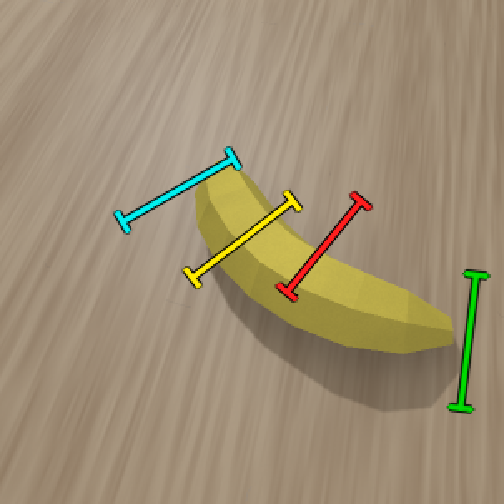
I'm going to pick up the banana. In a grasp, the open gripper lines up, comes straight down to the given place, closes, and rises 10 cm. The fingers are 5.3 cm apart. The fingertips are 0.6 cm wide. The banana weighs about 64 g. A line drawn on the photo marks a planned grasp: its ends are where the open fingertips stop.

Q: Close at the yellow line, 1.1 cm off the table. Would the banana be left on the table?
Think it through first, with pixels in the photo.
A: Open fingertips: [192, 277] and [292, 200]
Way in: clear.
The fingers overlap it by 1.7 cm from their tips.
Width at the pads: 3.2 cm
Once gripped, the pads press on it about 15° from head-on.
Weight: about 64 g
Center of mass: [291, 261], 2.3 cm horizontally from the middle of where it's gripped
The pads can hold that.
Answer: No
